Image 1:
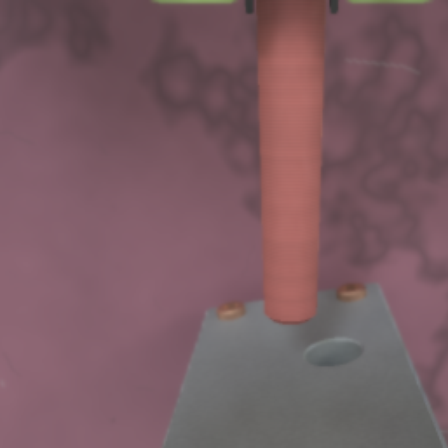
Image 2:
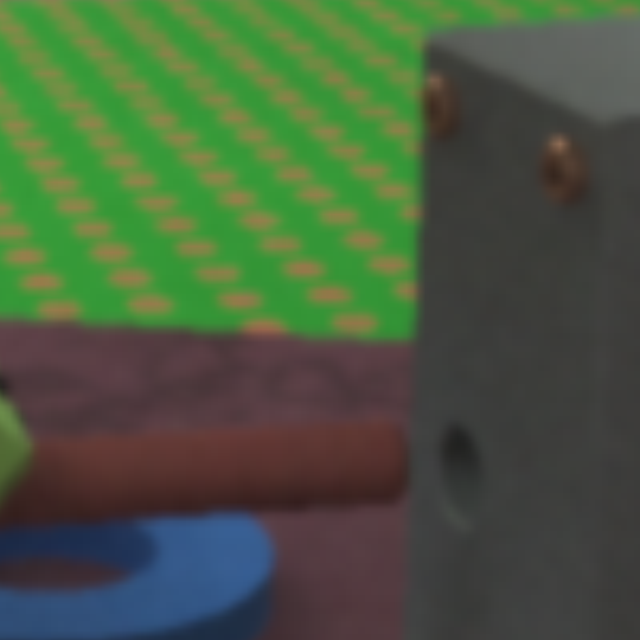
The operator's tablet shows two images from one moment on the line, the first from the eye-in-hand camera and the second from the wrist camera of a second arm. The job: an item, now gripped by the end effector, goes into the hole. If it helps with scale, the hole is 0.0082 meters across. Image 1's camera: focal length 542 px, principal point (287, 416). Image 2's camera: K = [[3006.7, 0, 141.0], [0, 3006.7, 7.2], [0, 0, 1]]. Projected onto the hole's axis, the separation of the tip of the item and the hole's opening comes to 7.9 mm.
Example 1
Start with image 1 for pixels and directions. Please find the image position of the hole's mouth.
(333, 351)
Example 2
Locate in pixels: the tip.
(290, 317)
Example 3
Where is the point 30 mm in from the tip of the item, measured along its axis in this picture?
(291, 35)
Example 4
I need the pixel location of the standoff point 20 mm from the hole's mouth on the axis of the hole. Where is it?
(314, 207)
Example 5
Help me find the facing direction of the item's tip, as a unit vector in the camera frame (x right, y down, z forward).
[0.00, 0.84, 0.54]
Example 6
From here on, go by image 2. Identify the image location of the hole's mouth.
(459, 476)
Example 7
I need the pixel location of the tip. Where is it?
(401, 461)
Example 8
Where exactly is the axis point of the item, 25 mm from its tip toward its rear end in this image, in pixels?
(96, 480)
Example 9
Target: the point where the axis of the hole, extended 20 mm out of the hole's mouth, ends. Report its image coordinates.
(237, 504)
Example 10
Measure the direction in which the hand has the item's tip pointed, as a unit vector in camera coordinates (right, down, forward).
[0.98, -0.03, 0.19]
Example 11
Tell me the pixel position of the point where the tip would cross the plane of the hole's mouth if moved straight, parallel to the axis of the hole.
(488, 450)
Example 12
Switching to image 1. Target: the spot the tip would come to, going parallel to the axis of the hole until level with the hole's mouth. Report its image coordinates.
(299, 369)
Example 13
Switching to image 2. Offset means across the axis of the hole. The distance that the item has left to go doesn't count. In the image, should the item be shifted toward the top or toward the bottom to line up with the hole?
Toward the bottom
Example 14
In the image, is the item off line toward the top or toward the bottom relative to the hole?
Toward the top
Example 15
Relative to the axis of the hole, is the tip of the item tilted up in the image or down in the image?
down
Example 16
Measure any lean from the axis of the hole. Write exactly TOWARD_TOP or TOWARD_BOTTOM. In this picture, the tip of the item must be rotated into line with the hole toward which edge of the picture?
TOWARD_TOP
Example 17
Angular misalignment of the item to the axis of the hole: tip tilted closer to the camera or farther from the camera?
closer
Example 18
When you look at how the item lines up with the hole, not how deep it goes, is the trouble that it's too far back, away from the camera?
No
